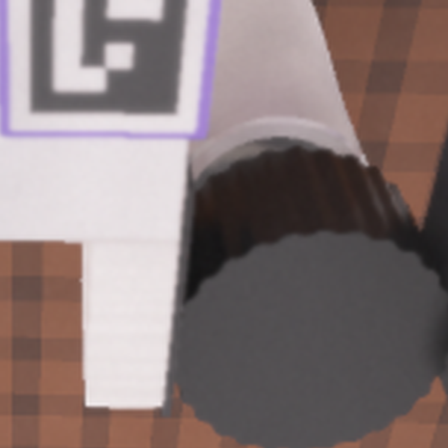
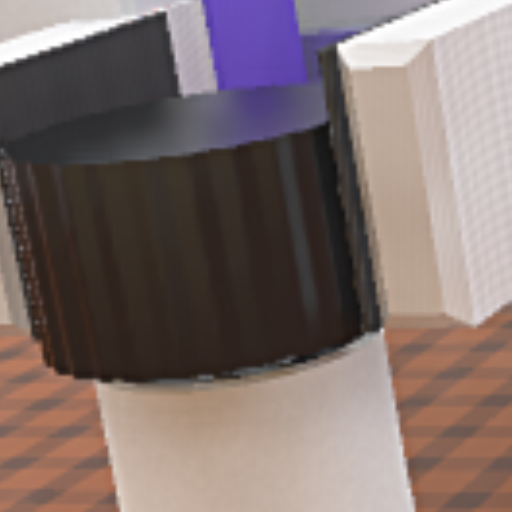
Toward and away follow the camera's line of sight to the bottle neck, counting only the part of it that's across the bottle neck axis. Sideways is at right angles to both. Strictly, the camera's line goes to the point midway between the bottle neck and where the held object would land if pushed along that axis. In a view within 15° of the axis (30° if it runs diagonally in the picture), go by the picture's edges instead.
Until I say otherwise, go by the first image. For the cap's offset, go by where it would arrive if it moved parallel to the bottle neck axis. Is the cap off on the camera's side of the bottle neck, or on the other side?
the other side
